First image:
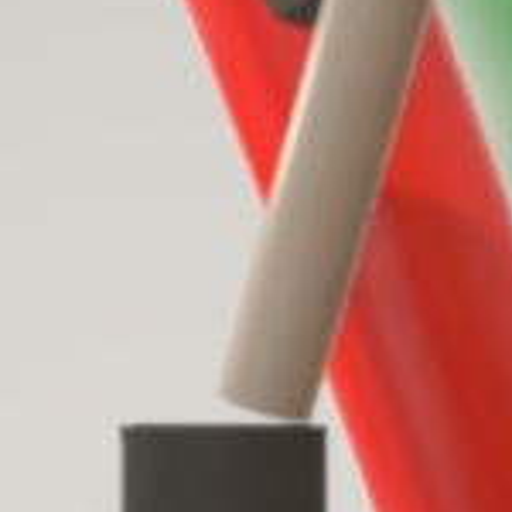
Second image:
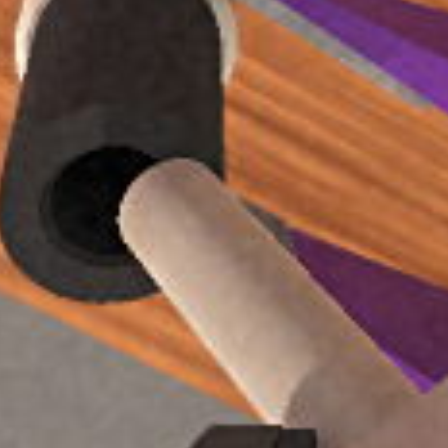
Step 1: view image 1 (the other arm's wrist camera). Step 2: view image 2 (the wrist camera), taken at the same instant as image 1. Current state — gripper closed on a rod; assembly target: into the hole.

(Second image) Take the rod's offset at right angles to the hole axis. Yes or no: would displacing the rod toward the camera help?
No

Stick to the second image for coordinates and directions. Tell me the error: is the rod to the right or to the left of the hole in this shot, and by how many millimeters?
To the right, 4.3 millimeters

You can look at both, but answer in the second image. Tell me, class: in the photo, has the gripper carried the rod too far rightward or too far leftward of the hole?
It has carried it too far rightward.

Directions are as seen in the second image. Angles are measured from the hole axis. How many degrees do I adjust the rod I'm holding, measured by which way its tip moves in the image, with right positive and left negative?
21.0°
